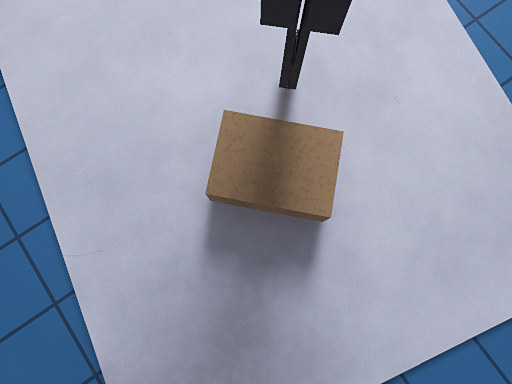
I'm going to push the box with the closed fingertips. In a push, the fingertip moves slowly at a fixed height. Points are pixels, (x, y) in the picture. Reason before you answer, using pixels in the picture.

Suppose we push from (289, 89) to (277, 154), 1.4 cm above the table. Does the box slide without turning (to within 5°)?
Center of mass: (274, 167)
The line of the push goes through the center of mass.
That leaves almost no lever to turn it.
Answer: Yes.
